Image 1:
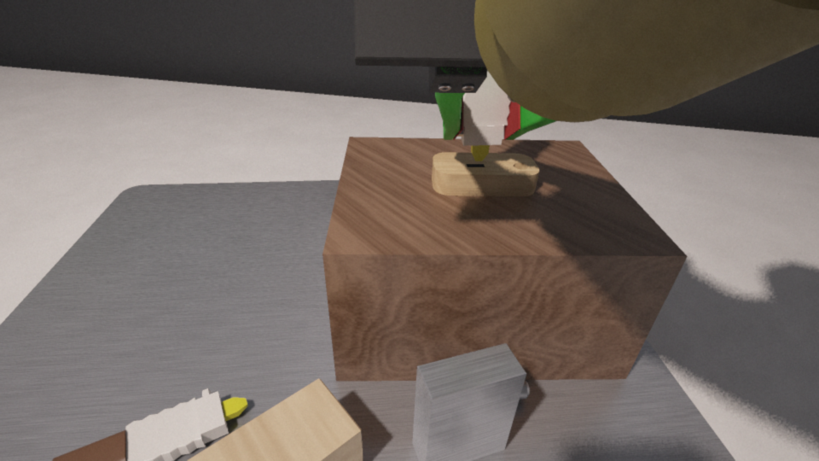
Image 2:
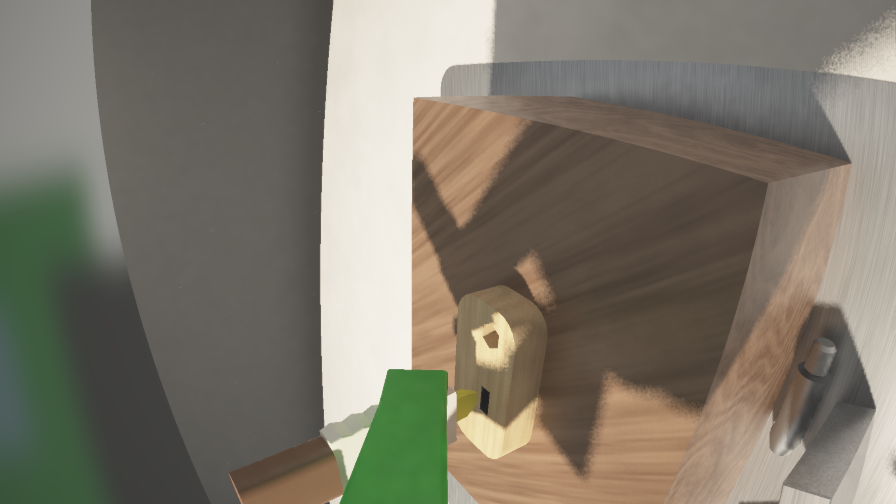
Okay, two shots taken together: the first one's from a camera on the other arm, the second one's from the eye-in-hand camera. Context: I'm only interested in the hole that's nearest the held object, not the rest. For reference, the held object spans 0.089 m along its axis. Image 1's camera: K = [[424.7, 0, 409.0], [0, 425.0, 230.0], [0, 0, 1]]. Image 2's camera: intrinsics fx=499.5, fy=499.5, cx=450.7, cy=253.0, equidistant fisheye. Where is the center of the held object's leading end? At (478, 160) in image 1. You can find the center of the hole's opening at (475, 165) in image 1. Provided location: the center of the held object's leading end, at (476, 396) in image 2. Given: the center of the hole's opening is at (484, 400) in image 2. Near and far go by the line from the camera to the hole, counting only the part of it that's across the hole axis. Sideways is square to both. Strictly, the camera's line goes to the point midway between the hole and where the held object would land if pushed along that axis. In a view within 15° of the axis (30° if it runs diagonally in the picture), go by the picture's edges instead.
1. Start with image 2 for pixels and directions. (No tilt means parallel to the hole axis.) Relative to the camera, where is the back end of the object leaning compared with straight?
Toward the camera
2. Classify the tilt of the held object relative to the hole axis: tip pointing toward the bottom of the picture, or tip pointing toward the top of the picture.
Up
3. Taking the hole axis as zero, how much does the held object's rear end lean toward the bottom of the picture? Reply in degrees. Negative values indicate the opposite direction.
4
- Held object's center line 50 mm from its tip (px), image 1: (488, 78)
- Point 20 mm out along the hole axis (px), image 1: (479, 134)
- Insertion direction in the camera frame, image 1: [-0.03, 0.83, 0.56]
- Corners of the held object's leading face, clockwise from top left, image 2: (474, 390), (477, 392), (477, 402), (474, 399)
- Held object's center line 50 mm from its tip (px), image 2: (354, 455)
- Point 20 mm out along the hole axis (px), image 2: (438, 420)
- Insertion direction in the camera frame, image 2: [0.83, -0.19, 0.52]
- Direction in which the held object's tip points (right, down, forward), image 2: [0.79, -0.24, 0.57]
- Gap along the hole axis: 2.5 mm
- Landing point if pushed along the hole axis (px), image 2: (481, 394)
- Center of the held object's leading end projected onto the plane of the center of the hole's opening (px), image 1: (478, 164)
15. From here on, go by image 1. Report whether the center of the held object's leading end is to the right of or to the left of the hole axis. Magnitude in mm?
Right, 1.5 mm
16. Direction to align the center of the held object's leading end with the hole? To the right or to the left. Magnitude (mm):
Left, 1.5 mm
